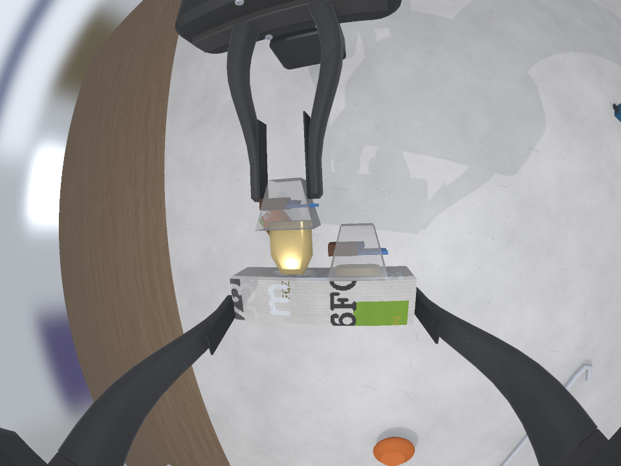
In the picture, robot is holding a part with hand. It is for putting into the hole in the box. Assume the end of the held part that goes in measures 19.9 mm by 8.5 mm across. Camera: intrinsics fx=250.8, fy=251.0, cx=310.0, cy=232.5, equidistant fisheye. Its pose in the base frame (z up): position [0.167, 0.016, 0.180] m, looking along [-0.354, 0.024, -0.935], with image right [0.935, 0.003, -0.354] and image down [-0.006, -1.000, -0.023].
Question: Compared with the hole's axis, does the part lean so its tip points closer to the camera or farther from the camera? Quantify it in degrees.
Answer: 0 deg

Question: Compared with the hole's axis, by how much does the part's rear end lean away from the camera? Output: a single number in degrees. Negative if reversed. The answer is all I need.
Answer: 0

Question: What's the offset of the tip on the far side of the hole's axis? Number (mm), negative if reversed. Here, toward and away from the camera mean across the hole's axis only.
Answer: -0.2

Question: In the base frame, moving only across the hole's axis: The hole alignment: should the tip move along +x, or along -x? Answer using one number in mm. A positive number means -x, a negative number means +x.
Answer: 0.0

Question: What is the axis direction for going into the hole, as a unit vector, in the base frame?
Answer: [0.00, -0.99, -0.14]

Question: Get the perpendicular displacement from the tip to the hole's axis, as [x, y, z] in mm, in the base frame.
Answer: [0.0, 0.0, -0.2]

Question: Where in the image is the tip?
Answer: (292, 272)

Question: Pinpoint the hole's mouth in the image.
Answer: (292, 272)

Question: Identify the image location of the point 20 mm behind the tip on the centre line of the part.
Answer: (290, 230)

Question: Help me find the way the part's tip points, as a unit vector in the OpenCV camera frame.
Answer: [0.05, 0.99, 0.10]

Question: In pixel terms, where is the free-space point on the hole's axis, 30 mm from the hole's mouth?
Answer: (289, 208)

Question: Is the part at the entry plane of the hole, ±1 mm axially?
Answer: yes

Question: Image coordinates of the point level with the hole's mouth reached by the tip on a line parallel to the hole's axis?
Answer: (292, 273)

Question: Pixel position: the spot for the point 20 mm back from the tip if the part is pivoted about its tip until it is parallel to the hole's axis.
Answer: (290, 230)
